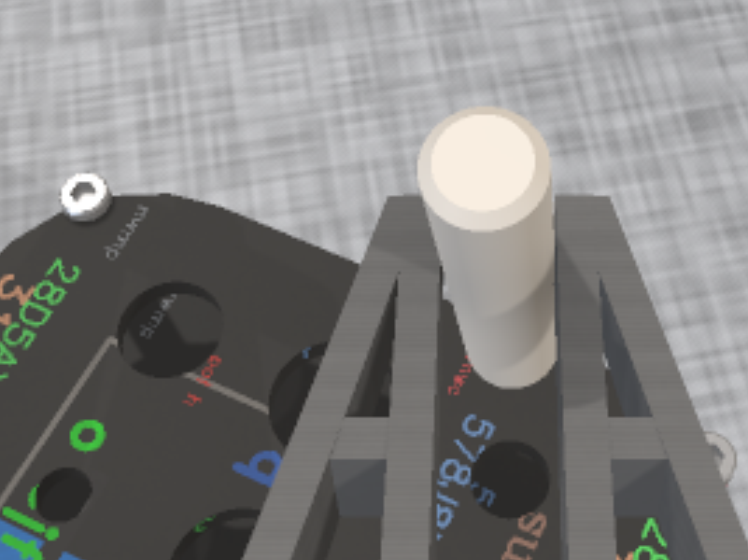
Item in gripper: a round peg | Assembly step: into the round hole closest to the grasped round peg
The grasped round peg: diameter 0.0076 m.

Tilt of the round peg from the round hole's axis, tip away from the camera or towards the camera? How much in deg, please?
away, 11.0°
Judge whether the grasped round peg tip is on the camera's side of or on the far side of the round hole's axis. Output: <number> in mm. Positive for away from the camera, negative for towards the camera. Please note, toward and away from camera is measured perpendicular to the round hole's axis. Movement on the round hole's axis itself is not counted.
0.0
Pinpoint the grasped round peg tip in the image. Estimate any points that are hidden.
(512, 344)
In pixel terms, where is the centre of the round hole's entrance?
(510, 479)
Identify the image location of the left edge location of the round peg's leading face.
(477, 344)
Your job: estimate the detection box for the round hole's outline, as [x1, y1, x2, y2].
[469, 440, 550, 518]
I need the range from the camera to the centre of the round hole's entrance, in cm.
14.8 cm
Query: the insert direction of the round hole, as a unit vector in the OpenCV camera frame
[0.00, 0.58, 0.81]
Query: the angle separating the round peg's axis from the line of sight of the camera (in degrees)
14.7°
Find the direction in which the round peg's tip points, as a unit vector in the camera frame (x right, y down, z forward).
[0.05, 0.42, 0.91]
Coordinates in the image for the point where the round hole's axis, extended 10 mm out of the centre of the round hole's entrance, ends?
(510, 440)
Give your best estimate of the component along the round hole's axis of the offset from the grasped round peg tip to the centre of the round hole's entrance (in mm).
30.5 mm
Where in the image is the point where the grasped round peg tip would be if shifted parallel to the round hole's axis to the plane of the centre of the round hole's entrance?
(510, 479)
